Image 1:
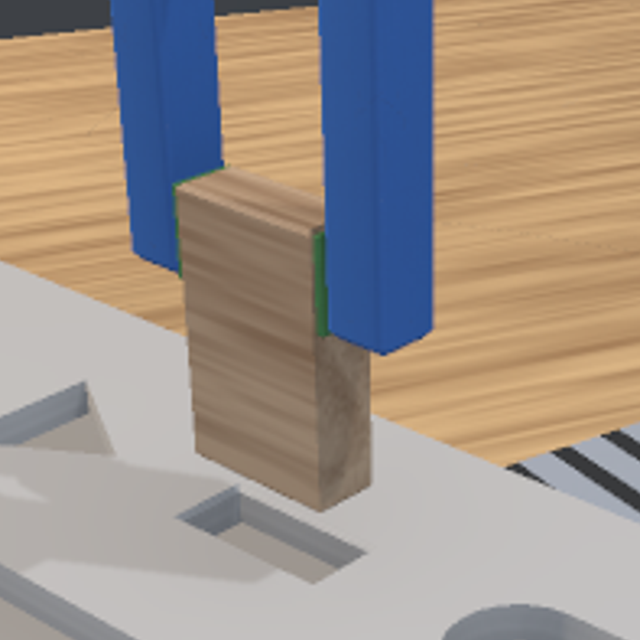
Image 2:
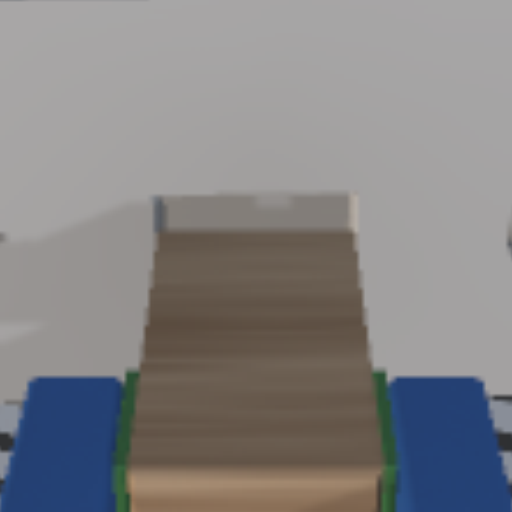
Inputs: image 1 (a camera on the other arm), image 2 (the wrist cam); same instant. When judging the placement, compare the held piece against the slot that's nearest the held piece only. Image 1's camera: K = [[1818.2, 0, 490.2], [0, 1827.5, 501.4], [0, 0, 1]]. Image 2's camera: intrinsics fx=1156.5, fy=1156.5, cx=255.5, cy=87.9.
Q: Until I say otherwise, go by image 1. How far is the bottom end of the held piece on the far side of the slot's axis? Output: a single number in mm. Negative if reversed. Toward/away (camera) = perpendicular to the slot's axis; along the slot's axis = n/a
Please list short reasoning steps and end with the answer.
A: Image 1: tip at (283, 472), slot at (274, 531)
Image 2: tip at (256, 258), slot at (256, 233)
Let g be the gap along the axis, d the offset away from image 1's camera, and s the offset to the right in image 1
s ≈ 1.8 mm
In image 1 it looks 9.0 mm out along the axis: 0.86 g + 0.52 d = 9.0
In image 2 it looks 3.6 mm out along the axis: 0.59 g - 0.55 d - 0.6 s = 3.6
Solving: g = 9.5 mm, d = 1.6 mm
Answer: 1.6
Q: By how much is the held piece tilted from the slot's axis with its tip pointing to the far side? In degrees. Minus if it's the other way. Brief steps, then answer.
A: Tip at (283, 472)
30 mm back along its center line: (274, 293)
If it were straight, that would be at (274, 293)
The difference has a component of 0.0 px to the far side
At about 2.76 px/mm, that's 0.0 / 2.76 = 0.0 mm
Its tail end leans asin(0.0 / 30) = 0° that way
Answer: 0
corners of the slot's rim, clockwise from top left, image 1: (182, 516), (239, 486), (369, 547), (313, 580)
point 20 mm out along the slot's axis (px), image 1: (268, 418)
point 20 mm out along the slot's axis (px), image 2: (256, 319)
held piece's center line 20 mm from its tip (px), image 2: (256, 353)
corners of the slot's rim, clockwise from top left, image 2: (158, 200), (352, 197), (350, 264), (163, 267)
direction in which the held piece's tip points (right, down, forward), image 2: [0.00, -0.48, 0.88]
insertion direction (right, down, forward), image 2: [0.00, -0.48, 0.88]
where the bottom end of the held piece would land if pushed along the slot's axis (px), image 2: (256, 220)
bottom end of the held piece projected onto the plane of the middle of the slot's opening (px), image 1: (285, 525)
